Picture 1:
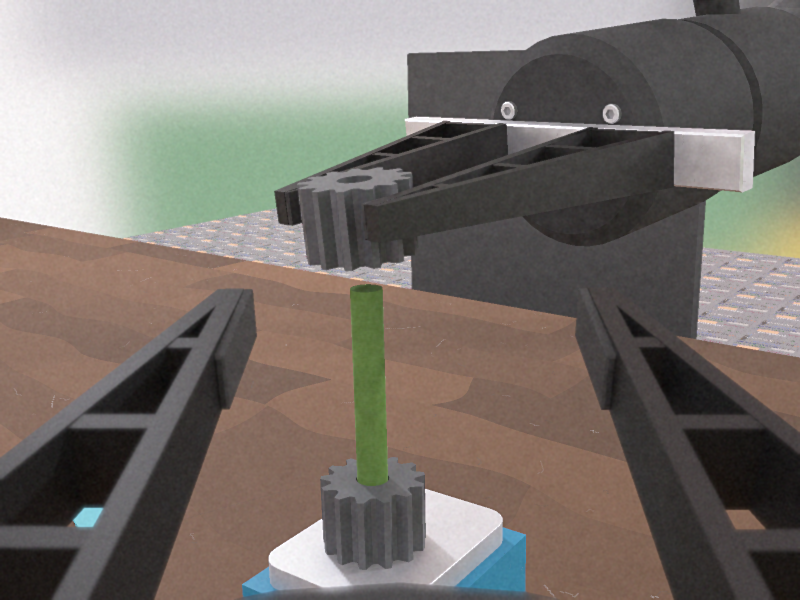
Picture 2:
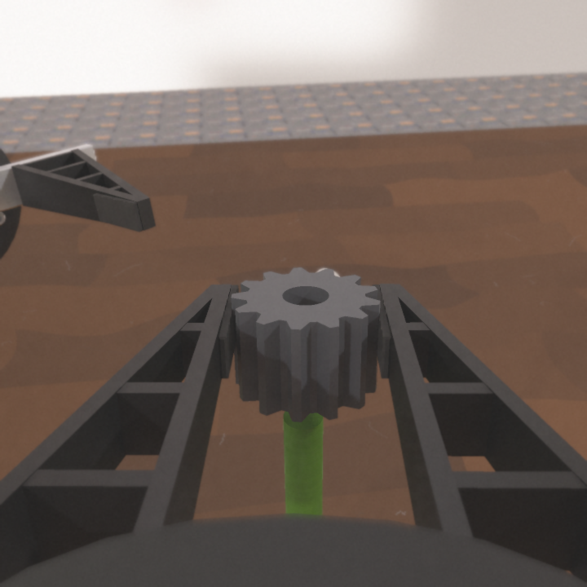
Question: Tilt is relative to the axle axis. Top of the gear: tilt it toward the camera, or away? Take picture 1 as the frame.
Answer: Away
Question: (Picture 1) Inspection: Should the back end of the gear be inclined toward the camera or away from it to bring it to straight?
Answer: The back end should be inclined 3° away from the camera.
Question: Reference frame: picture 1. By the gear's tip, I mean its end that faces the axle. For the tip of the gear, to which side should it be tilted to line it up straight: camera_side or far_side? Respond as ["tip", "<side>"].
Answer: ["tip", "camera_side"]
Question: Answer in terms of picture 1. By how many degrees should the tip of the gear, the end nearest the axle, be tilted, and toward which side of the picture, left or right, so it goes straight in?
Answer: 4° to the left
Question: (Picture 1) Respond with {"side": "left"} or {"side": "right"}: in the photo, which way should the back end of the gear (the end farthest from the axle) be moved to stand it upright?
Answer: {"side": "right"}
